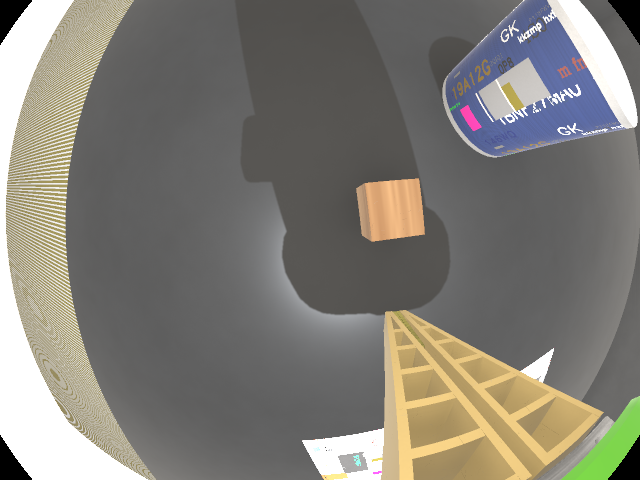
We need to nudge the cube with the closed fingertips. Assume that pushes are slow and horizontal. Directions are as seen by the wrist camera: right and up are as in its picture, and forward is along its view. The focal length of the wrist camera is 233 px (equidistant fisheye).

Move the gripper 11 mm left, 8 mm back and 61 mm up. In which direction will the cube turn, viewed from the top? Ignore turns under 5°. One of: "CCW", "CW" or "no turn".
CW
